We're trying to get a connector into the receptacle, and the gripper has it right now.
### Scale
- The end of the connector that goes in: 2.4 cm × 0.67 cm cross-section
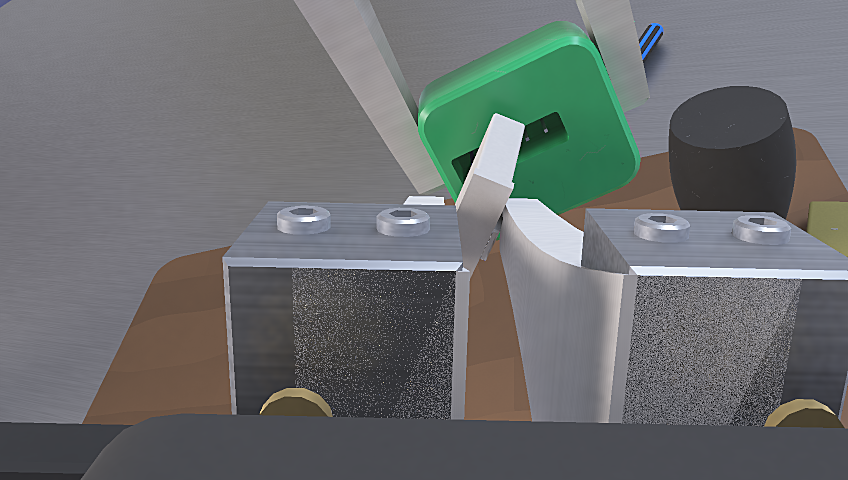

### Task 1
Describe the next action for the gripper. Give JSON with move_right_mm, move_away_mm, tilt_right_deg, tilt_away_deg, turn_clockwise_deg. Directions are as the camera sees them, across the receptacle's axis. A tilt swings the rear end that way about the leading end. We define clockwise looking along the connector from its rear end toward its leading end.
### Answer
{"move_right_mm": 4.9, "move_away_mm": -1.3, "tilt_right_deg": 13, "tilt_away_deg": -4, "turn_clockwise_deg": 44}
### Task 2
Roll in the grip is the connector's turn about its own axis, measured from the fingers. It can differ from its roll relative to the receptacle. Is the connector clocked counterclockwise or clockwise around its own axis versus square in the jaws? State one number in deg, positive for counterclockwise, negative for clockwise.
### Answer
-17.3
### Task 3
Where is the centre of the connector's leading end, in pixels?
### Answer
x=488, y=166
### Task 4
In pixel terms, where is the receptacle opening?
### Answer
x=509, y=150
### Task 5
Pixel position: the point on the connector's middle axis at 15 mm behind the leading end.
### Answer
x=477, y=204
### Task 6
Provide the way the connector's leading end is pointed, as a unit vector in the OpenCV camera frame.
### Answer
[0.21, -0.56, 0.80]
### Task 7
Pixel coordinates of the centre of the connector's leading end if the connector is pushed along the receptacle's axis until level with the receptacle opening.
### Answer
x=487, y=160
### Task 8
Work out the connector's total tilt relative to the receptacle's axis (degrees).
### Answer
13.5
